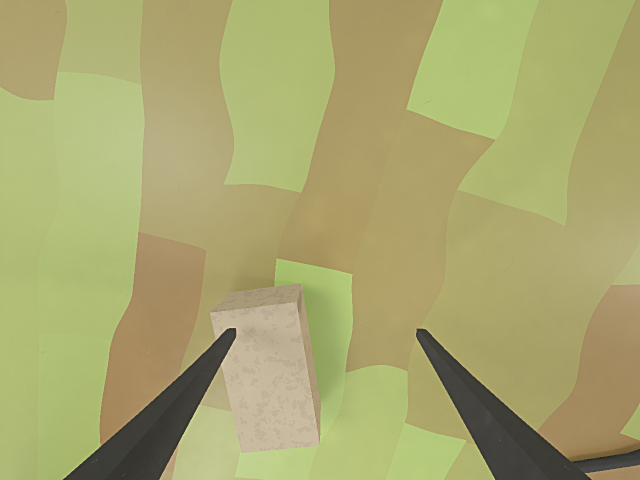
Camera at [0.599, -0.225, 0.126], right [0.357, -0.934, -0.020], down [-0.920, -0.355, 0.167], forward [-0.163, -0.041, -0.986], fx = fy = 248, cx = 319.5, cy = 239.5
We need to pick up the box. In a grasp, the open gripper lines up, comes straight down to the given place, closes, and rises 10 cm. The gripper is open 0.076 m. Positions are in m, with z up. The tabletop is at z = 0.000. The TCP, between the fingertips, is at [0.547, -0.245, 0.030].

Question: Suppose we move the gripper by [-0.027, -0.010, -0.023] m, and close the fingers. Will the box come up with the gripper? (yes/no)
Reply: no

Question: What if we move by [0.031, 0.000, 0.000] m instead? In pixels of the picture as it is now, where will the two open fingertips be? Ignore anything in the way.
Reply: [259, 267] and [448, 266]

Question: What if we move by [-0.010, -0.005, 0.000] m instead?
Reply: [240, 354] and [417, 355]
